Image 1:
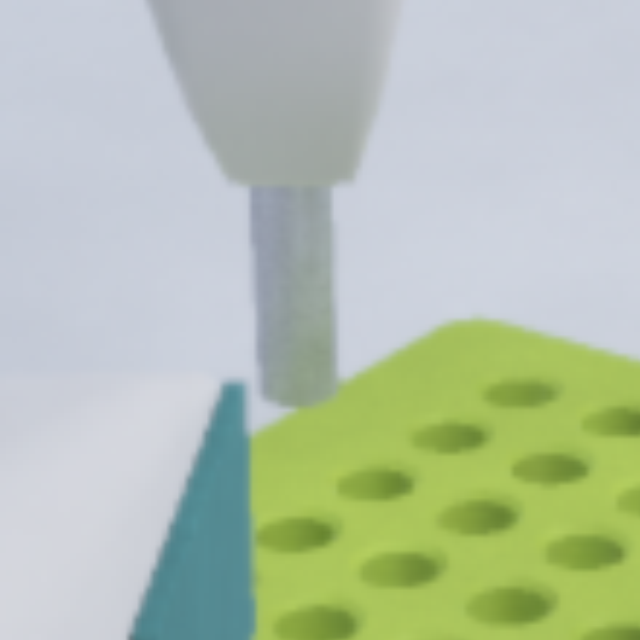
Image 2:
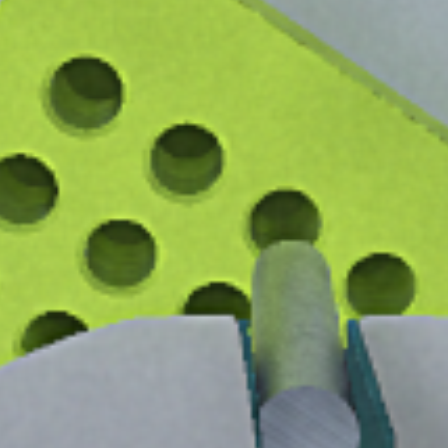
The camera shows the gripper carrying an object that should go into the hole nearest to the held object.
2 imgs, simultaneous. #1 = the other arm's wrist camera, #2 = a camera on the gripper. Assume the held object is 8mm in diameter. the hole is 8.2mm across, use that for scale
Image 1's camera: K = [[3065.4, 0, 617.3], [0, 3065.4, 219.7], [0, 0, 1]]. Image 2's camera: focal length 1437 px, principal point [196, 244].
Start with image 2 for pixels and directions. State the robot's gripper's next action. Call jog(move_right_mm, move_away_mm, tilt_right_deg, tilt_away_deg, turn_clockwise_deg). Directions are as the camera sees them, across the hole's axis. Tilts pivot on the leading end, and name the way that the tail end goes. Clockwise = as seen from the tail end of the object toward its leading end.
jog(0.6, -0.9, 2, 0, 0)

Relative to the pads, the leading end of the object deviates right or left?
right

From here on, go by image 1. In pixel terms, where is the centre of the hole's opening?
[294, 528]

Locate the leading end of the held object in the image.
[299, 388]

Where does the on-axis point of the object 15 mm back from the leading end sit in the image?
[293, 252]

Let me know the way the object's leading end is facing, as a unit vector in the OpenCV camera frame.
[0.00, 0.91, 0.41]

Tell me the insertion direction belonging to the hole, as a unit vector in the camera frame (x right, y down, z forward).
[0.00, 0.92, 0.38]

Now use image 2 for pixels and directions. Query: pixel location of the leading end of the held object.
[291, 277]

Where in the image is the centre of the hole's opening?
[285, 226]

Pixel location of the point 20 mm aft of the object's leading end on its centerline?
[297, 345]

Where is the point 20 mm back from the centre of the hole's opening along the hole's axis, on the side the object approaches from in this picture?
[297, 279]

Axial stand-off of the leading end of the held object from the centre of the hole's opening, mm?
16.0 mm

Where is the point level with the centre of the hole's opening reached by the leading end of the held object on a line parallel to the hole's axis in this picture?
[282, 234]

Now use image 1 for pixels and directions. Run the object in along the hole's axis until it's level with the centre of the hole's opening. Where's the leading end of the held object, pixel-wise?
[304, 530]

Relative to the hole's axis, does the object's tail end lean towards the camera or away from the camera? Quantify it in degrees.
2° towards

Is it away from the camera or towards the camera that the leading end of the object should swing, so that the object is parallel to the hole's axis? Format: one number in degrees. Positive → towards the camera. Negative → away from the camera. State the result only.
2
